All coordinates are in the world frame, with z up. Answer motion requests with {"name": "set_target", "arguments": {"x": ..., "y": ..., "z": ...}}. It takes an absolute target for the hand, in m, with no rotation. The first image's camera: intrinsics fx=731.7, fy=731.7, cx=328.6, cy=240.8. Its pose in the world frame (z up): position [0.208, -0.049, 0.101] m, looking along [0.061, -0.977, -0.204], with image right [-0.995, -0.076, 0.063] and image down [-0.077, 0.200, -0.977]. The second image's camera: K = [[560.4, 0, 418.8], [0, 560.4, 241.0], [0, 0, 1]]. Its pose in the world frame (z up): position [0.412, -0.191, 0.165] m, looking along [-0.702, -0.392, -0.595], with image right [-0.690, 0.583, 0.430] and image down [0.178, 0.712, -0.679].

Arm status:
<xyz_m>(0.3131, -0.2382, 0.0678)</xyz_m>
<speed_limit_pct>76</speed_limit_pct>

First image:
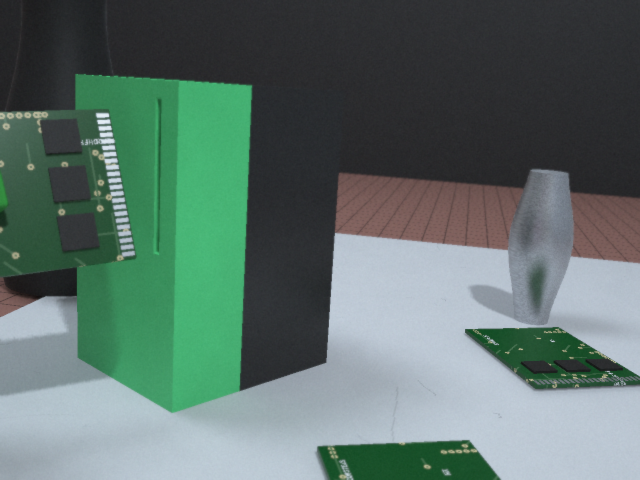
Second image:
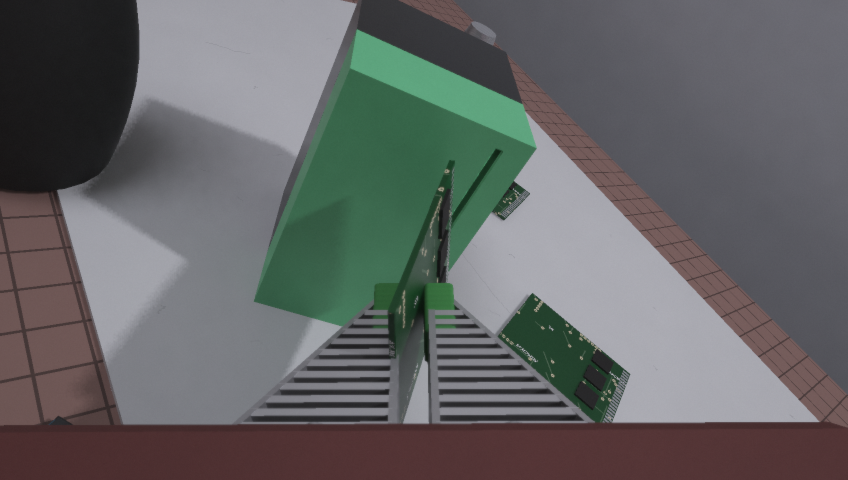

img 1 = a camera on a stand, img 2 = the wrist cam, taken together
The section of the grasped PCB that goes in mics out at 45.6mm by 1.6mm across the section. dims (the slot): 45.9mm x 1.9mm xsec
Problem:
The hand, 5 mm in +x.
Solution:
{"name": "set_target", "arguments": {"x": 0.3181, "y": -0.2382, "z": 0.0678}}
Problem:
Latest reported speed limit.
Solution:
76%
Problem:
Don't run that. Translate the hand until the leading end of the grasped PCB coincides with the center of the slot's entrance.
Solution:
{"name": "set_target", "arguments": {"x": 0.3039, "y": -0.2425, "z": 0.0696}}
